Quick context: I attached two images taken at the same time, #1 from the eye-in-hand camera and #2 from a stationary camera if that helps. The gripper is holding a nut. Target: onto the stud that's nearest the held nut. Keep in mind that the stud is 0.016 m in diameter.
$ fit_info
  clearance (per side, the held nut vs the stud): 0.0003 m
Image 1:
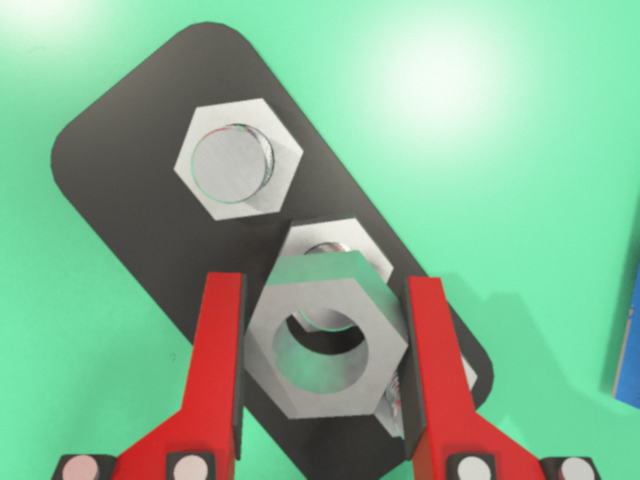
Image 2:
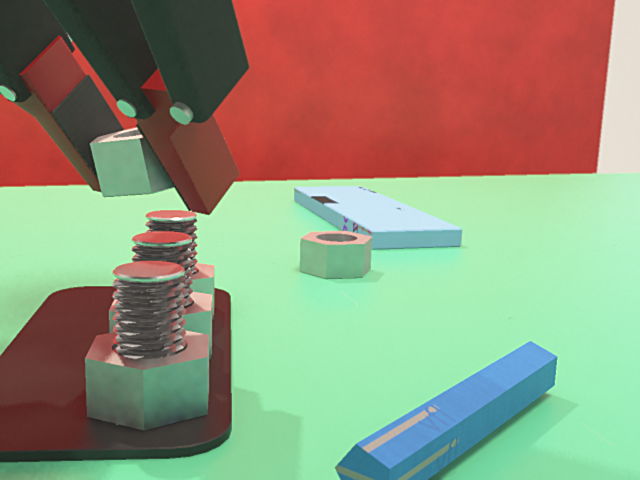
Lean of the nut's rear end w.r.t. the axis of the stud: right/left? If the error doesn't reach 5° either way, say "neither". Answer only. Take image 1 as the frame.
left
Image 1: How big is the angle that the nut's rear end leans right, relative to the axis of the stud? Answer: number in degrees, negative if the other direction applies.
-8.1
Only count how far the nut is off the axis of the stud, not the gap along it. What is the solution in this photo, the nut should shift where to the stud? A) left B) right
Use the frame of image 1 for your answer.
B
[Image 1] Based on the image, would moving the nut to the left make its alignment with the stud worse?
Yes
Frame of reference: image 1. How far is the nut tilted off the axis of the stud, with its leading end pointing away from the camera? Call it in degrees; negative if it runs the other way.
-8.0
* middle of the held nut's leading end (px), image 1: (328, 316)
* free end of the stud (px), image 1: (333, 296)
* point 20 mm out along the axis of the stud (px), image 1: (336, 326)
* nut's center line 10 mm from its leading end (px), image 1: (322, 341)
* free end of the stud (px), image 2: (161, 236)
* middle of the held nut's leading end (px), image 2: (157, 183)
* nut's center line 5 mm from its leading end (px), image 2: (152, 164)
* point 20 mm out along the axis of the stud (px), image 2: (161, 159)
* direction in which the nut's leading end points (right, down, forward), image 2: [0.16, 0.95, 0.27]
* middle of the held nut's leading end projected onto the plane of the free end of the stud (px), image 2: (157, 236)
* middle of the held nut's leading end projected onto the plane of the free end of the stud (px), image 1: (326, 296)
